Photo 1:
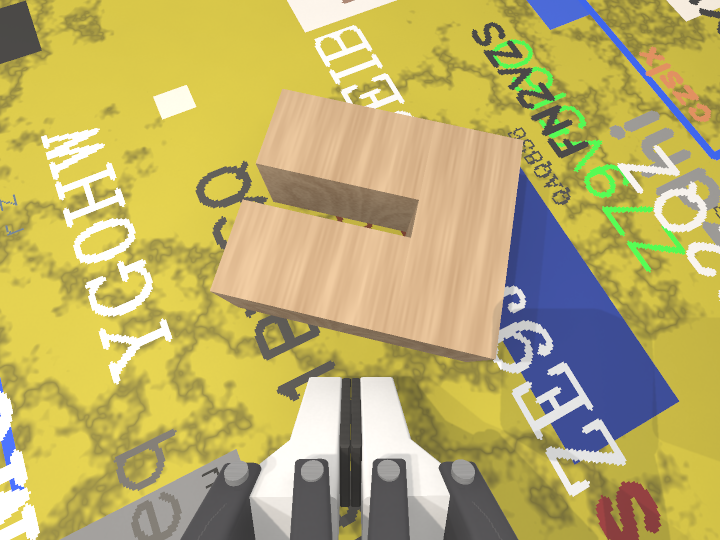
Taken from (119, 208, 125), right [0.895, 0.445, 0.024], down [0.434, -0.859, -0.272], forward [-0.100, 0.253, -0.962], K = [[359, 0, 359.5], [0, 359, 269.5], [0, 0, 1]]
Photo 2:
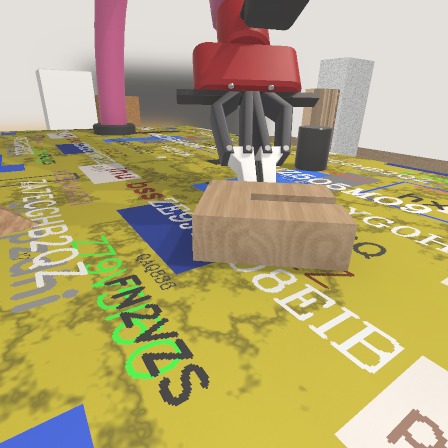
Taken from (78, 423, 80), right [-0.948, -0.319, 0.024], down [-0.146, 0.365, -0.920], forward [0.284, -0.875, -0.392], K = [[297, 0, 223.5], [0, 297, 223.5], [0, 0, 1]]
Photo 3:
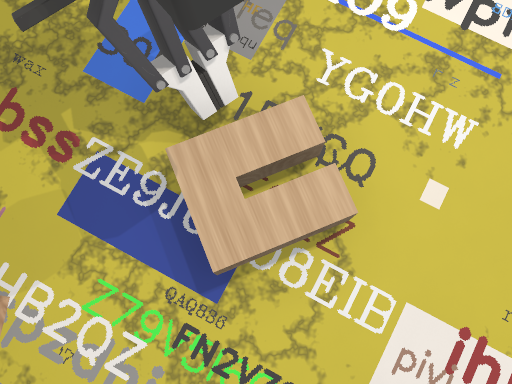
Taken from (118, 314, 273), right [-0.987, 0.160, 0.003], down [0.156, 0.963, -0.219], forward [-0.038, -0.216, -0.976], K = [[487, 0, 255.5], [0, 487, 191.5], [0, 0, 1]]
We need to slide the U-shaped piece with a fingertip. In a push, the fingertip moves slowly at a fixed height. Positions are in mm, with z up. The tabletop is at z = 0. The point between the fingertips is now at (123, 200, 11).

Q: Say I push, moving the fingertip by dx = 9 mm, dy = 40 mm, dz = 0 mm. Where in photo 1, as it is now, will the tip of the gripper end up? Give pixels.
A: (430, 299)

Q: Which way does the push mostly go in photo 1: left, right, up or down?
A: up

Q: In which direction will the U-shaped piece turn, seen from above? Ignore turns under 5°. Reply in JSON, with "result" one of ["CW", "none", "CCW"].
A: {"result": "CCW"}
